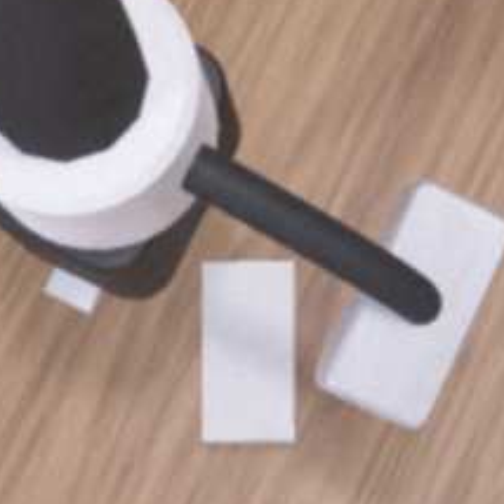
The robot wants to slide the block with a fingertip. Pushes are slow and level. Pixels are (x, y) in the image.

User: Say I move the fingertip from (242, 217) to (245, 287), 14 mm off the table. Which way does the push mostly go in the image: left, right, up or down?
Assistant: down

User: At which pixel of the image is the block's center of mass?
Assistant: (250, 353)

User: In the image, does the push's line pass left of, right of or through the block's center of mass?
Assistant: Through it

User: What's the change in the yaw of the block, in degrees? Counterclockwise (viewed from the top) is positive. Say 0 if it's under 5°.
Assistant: 0
